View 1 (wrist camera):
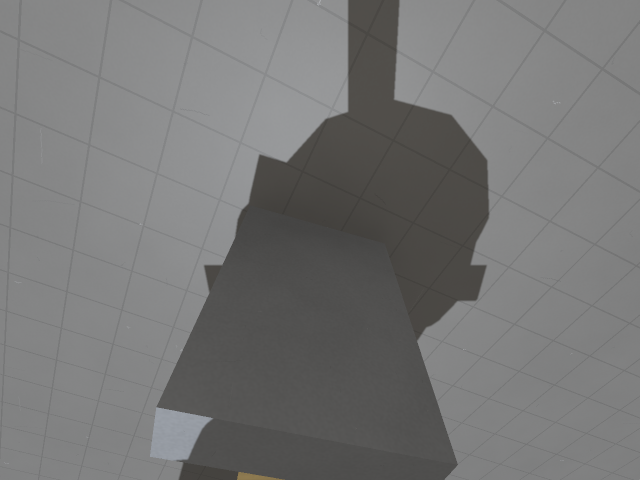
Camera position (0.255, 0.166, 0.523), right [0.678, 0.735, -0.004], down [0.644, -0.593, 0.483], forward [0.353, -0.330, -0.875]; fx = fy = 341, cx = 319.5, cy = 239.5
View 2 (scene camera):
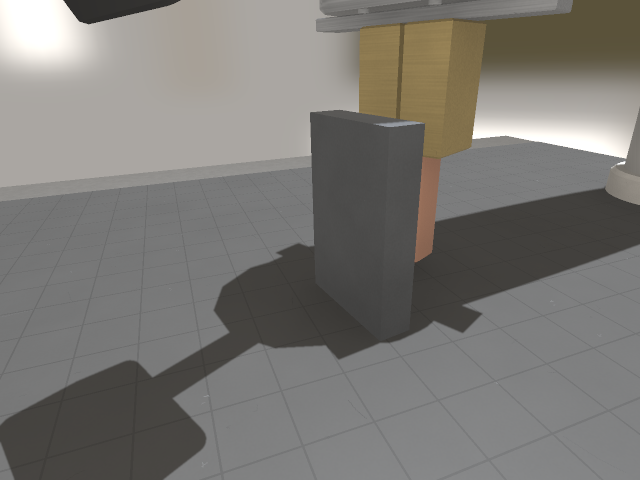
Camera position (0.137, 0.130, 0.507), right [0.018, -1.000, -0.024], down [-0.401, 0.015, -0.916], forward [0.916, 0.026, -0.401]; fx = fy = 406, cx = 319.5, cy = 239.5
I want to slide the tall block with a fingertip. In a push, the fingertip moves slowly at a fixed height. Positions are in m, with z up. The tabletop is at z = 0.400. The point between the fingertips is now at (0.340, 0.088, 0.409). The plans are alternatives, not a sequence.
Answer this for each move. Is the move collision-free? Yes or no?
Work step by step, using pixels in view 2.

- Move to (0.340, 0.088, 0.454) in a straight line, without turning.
Path of the gripper's tip: (406, 254) to (411, 172)
Height above the table: 0.009 m to 0.054 m
Nothing is in the way.
Answer: Yes

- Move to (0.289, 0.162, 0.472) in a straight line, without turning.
Path of the gripper's tip: (406, 254) to (243, 163)
Height above the table: 0.009 m to 0.072 m
After 0.019 m, a finger hits the tall block at (339, 127).
Answer: No

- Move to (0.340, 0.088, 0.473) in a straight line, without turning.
Path of the gripper's tip: (406, 254) to (414, 134)
Height above the table: 0.009 m to 0.073 m
Nothing is in the way.
Answer: Yes

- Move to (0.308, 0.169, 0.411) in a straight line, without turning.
Path of the gripper's tip: (406, 254) to (250, 280)
Height above the table: 0.009 m to 0.011 m
After 0.018 m, a finger hits the tall block at (339, 150).
Answer: No

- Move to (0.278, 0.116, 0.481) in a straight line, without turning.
Path of the gripper's tip: (406, 254) to (368, 141)
Height above the table: 0.009 m to 0.081 m
After 0.027 m, a finger hits the tall block at (345, 110).
Answer: No
